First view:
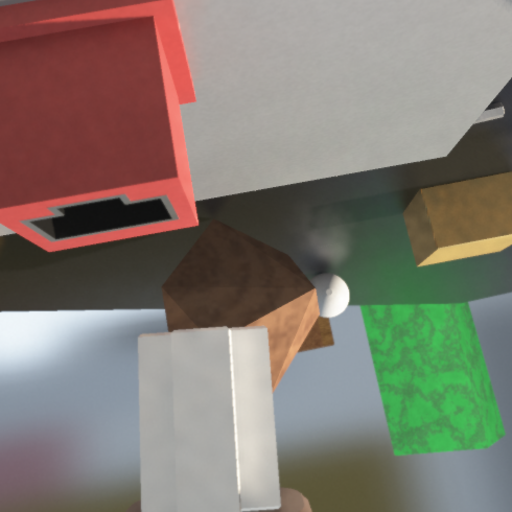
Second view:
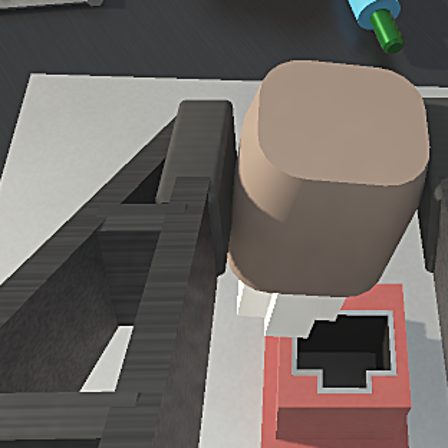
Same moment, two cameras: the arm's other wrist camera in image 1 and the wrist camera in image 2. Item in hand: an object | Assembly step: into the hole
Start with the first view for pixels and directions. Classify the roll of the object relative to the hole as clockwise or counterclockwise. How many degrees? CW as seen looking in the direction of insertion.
0°
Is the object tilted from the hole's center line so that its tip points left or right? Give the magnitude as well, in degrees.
right, 6°
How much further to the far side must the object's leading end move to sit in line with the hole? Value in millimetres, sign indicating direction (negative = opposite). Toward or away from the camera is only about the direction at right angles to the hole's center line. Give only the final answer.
-0.5
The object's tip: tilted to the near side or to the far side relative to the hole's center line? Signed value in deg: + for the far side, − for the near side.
-2
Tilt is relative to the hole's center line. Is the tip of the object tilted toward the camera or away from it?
toward
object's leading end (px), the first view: (205, 331)
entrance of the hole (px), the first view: (105, 219)
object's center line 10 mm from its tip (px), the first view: (211, 444)
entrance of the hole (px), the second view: (343, 341)
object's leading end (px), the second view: (286, 292)
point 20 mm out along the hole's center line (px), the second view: (358, 279)
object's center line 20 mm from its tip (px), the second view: (313, 210)
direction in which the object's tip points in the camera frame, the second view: [-0.19, 0.64, 0.75]
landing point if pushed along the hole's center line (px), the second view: (283, 328)
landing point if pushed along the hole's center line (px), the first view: (186, 210)
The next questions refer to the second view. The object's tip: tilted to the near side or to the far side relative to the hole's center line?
near side
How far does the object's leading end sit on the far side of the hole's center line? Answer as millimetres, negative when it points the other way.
0.4
